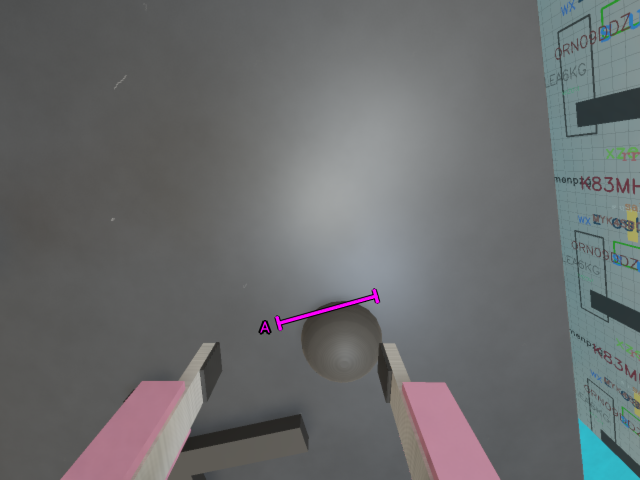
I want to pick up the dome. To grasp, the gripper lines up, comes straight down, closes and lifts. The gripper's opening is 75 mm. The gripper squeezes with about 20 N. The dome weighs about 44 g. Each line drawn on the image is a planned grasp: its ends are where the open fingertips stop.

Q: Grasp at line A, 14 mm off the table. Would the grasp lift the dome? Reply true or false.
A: false
